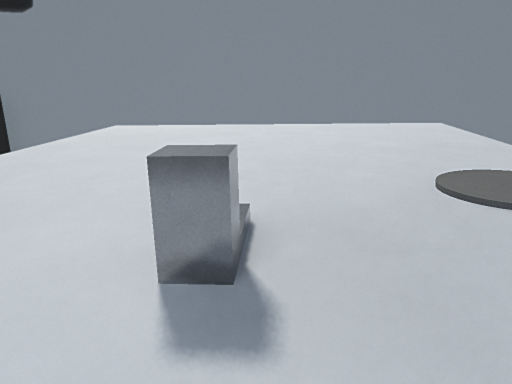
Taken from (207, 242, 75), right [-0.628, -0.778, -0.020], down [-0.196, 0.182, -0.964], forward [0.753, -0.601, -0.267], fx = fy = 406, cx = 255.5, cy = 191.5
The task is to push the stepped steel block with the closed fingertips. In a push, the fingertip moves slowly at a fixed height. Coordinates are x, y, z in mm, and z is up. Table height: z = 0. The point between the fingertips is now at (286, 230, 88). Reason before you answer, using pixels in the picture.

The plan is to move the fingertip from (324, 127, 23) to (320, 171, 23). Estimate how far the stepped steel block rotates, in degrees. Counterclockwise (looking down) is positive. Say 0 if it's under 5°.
Center of mass: (204, 216)
Path: (296, 205) to (212, 233)
Looking along the push, its line passes 25 mm left of the center of mass.
Pushing on the left turns it clockwise.
Answer: -16
